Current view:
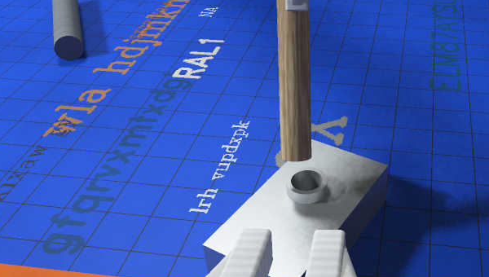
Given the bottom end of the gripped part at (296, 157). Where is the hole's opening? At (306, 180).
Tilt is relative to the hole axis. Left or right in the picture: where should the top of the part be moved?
Left

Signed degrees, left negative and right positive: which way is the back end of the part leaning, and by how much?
+2°

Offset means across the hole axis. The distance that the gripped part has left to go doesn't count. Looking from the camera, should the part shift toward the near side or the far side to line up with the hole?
Far side

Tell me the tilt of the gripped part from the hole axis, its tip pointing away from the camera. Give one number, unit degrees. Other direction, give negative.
-22

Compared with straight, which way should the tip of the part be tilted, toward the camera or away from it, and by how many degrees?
Away from the camera, 22°
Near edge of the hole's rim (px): (307, 190)
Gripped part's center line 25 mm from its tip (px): (294, 91)
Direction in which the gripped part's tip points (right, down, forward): [0.00, 0.97, 0.22]
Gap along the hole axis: 13 mm
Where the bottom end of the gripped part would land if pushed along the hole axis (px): (298, 183)
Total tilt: 22 degrees
